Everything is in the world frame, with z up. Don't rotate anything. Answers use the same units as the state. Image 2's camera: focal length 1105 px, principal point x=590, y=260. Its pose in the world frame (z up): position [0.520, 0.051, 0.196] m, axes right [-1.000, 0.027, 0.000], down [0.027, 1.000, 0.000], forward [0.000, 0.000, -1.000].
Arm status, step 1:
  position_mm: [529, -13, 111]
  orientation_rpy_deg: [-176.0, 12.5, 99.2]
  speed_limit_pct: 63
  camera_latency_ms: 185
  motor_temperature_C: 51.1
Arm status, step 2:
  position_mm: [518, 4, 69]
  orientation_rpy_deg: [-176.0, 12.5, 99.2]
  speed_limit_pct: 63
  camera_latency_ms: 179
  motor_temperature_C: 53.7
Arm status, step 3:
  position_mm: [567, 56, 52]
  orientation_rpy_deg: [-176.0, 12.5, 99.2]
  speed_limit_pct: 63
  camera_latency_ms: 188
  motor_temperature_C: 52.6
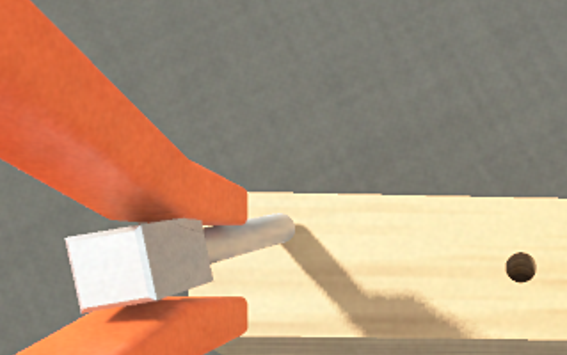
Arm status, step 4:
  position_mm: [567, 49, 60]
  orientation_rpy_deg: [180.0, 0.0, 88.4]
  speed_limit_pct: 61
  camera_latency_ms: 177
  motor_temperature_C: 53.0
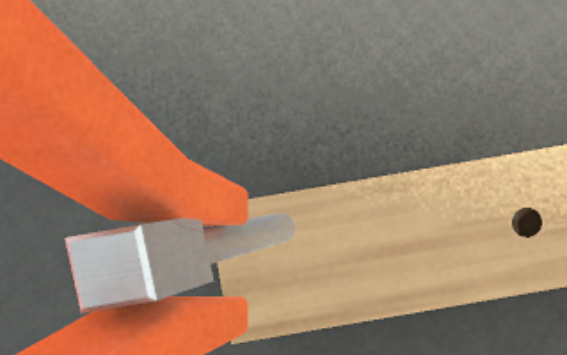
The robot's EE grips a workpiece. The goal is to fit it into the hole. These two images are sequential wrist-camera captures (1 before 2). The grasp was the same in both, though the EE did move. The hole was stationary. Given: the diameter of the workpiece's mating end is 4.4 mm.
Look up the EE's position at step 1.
[529, -13, 111]
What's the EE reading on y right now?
49 mm
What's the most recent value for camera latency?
177 ms
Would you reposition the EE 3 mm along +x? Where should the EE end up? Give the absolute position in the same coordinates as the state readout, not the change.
[570, 49, 60]
